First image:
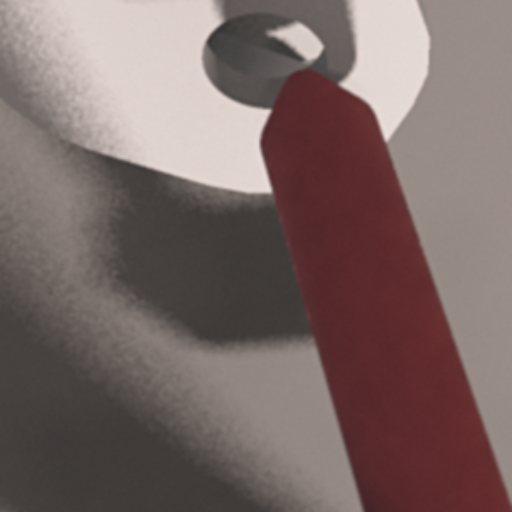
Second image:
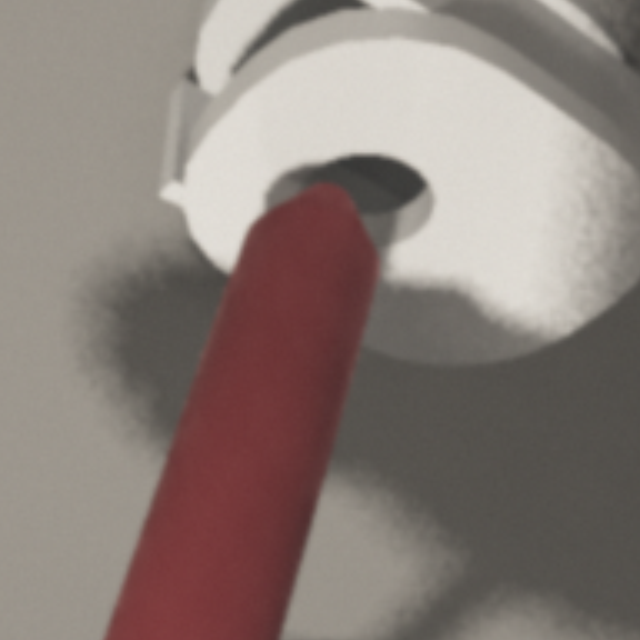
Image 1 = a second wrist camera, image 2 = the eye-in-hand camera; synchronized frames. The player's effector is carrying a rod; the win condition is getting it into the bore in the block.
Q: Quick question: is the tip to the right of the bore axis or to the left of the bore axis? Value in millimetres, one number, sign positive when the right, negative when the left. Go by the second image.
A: -4.1
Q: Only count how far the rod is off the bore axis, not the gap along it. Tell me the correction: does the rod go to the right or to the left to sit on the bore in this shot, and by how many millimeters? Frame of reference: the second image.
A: To the right, 4.1 millimeters
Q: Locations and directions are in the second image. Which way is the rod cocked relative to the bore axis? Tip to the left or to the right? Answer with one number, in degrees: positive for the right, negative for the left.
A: 11.5
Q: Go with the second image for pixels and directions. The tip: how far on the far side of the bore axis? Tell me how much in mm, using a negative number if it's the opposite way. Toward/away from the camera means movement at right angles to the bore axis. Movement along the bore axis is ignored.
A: -2.4
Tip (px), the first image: (303, 84)
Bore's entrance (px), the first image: (265, 63)
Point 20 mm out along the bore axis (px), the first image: (267, 192)
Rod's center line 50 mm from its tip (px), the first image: (410, 425)
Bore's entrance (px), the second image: (366, 202)
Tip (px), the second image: (328, 199)
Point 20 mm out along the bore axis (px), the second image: (368, 340)
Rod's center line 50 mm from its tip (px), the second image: (208, 588)
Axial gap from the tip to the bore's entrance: 2.0 mm
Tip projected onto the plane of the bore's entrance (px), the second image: (328, 187)
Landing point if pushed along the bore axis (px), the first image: (302, 72)
